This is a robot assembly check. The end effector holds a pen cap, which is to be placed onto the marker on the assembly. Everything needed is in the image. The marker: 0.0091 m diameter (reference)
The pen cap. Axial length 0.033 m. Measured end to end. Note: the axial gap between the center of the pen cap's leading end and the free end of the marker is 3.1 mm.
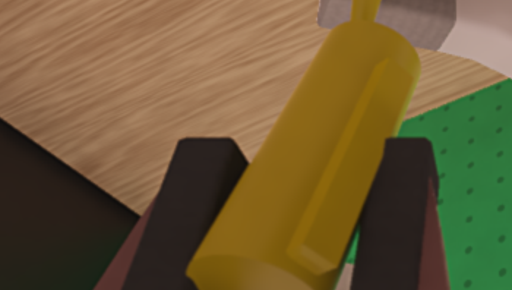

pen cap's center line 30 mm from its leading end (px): (270,266)
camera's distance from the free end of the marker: 8.8 cm
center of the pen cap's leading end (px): (373,58)
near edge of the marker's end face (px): (359,32)
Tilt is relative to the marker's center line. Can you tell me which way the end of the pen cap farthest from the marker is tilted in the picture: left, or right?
Left
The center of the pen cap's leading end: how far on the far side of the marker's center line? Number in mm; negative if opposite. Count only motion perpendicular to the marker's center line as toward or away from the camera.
-0.8
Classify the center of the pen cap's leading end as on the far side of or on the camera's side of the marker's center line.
camera's side
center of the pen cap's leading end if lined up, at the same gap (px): (354,58)
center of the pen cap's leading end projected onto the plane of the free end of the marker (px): (377,38)
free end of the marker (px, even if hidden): (358,37)
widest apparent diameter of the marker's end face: 21 px
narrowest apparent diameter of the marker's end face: 11 px
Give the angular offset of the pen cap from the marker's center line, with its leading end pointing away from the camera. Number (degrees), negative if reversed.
13.6
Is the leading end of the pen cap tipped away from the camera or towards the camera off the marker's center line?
away
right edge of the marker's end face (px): (369,39)
